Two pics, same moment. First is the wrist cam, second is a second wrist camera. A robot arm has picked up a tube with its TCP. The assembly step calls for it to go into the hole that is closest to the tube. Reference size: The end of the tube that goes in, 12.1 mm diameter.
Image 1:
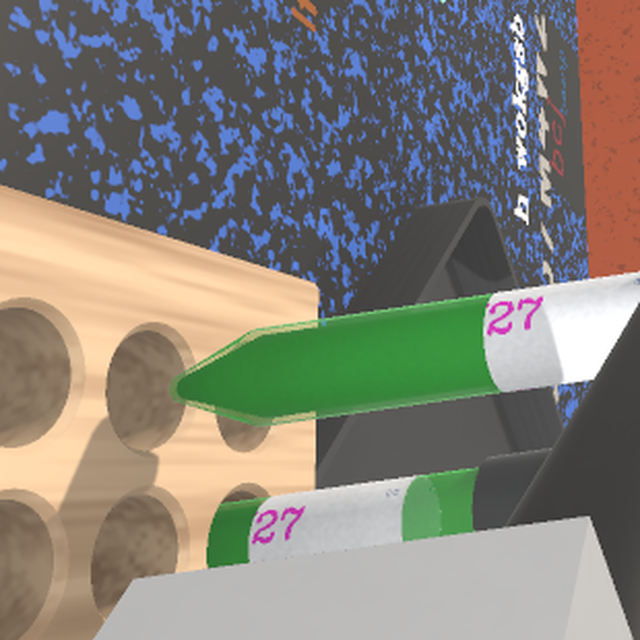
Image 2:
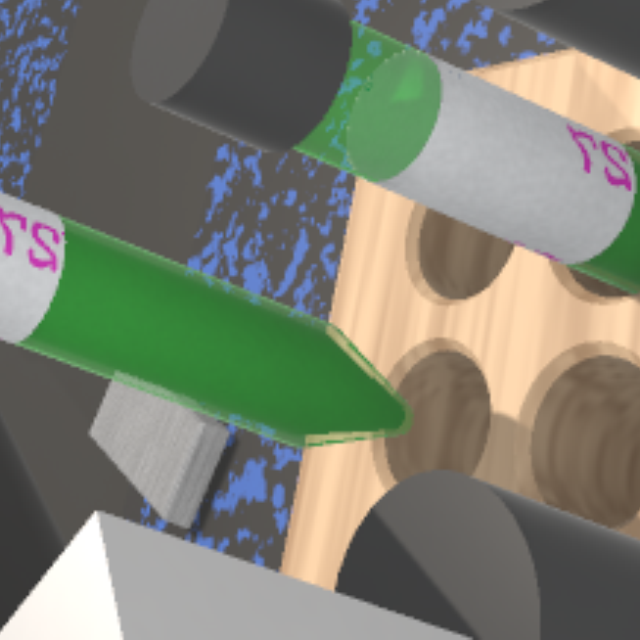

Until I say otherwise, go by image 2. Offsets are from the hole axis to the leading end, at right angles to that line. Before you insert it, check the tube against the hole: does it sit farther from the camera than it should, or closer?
Closer
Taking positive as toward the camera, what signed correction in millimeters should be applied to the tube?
-0.7 mm
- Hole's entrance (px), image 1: (155, 388)
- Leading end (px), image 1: (177, 389)
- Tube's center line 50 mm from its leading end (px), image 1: (567, 332)
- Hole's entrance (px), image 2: (428, 421)
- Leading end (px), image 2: (402, 419)
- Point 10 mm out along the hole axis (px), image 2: (345, 389)
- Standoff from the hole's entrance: 3.5 mm
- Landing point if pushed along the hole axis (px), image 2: (431, 430)
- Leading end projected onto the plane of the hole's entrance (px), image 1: (150, 393)
